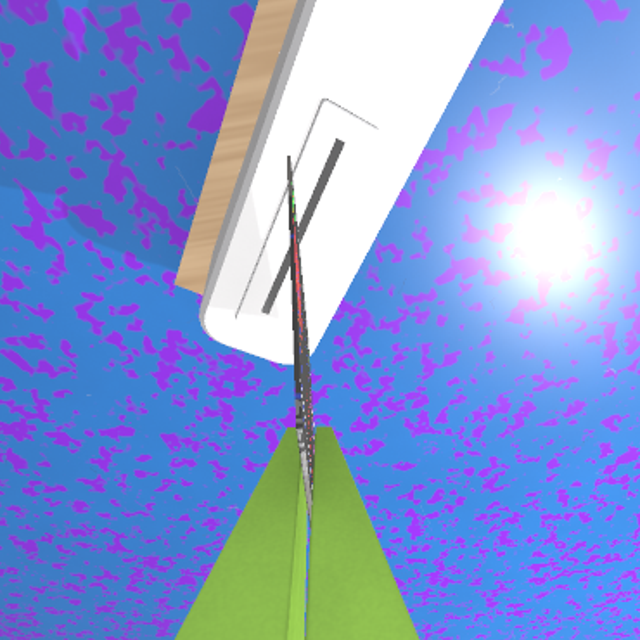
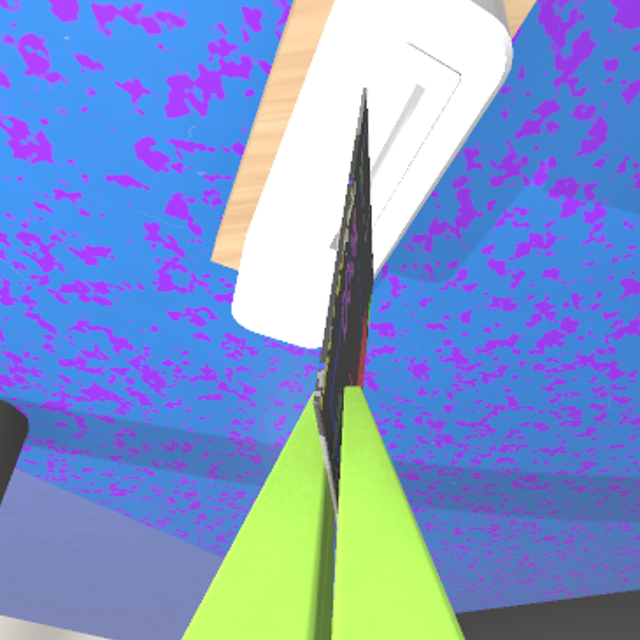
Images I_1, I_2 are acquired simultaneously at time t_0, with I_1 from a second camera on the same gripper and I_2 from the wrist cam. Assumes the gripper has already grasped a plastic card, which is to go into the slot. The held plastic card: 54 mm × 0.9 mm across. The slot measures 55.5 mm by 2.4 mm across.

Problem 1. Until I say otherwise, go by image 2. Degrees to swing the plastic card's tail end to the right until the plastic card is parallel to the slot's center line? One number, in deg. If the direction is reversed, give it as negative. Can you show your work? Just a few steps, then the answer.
Tip at [369, 195]
50 mm back along its center line: [351, 341]
If it were straight, that would be at [362, 347]
The difference has a component of 11.3 px to the left
At about 4.77 px/mm, that's 11.3 / 4.77 = 2.4 mm
Its tail end leans asin(2.4 / 50) = 3° that way, so its tip points to the right
Answer: 3
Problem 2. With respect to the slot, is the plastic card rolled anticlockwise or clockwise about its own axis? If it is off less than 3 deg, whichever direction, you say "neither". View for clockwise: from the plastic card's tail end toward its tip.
Anticlockwise
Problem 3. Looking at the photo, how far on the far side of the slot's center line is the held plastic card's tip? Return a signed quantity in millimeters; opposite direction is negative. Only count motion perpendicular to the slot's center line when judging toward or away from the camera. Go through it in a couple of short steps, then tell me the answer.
Image 2: tip at [369, 195], slot at [371, 178]
Image 1: tip at [299, 260], slot at [298, 236]
Let g be the gap along the axis, d the offset away from image 2's camera, and s the offset to the right in image 2
s ≈ -0.3 mm
In image 2 it looks 4.2 mm out along the axis: 0.58 g + 0.81 d = 4.2
In image 1 it looks 6.0 mm out along the axis: 0.46 g - 0.88 d + 0.05 s = 6.0
Solving: g = 9.7 mm, d = -1.8 mm
Answer: -1.8
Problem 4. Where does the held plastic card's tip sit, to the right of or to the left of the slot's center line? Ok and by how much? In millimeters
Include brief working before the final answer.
Tip at [369, 195], slot at [371, 178]
Gap along the axis ≈ 9.6 mm
Pushed straight in, it lands at [370, 172]
Its miss has a component of 1.1 px to the left
Scale that way ≈ 3.77 px/mm
Offset = 1.1 / 3.77 = 0.3 mm
Answer: Left, 0.3 mm
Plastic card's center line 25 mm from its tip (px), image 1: [302, 318]
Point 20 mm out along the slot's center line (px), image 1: [297, 275]
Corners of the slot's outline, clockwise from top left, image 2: [417, 83], [426, 88], [336, 250], [328, 247]
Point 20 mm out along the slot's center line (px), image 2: [369, 228]
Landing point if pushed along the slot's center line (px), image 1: [299, 242]
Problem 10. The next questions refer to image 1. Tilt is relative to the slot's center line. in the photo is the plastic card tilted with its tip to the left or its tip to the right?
left
